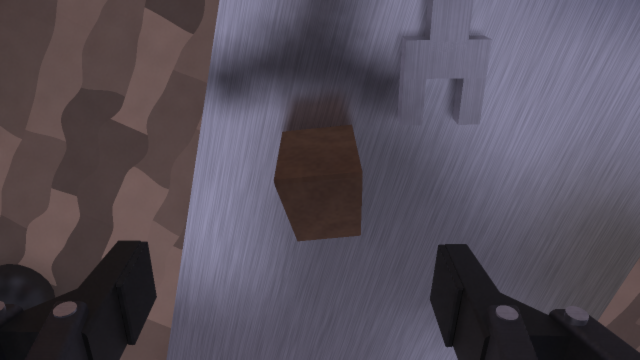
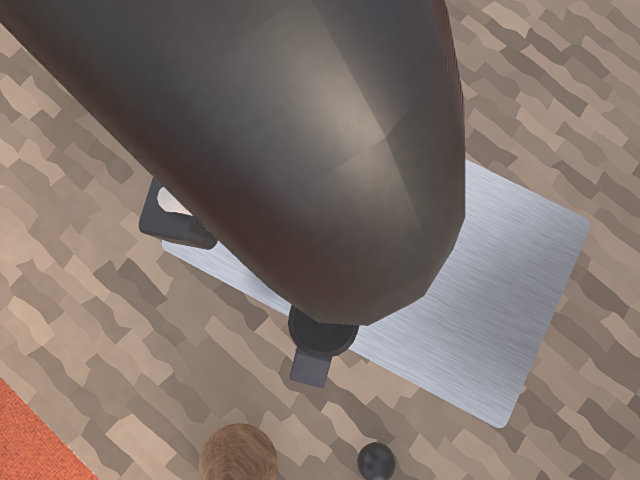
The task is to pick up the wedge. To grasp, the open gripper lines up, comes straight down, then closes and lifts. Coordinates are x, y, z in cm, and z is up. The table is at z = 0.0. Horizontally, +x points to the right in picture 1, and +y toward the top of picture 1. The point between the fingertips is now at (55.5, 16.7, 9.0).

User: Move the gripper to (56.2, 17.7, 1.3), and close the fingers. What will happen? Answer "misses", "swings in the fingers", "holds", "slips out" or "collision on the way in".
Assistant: holds

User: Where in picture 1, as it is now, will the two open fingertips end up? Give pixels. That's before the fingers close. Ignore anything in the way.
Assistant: (223, 139) and (411, 142)
